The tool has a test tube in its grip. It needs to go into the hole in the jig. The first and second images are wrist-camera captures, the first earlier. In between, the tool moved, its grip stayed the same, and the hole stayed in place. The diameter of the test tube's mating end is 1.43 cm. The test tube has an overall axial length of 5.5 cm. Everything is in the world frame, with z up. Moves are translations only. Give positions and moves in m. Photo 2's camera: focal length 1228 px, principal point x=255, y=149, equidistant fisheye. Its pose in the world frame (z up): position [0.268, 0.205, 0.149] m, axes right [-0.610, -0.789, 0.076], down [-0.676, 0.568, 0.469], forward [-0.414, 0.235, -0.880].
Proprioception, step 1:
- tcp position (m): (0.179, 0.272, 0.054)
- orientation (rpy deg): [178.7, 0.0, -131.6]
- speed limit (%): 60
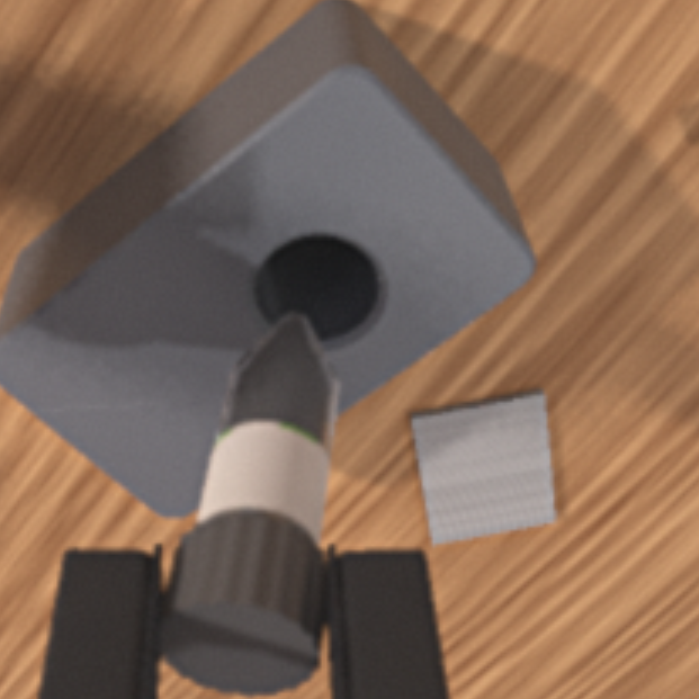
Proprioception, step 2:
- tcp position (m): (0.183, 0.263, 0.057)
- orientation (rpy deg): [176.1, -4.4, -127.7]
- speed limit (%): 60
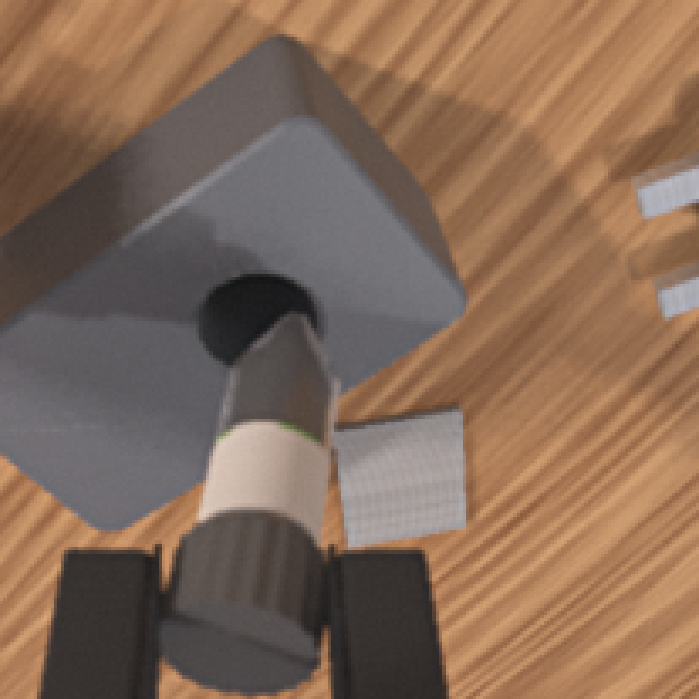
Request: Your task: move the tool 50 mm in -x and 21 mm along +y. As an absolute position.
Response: (0.133, 0.284, 0.057)
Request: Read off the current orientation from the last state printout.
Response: [176.1, -4.4, -127.7]
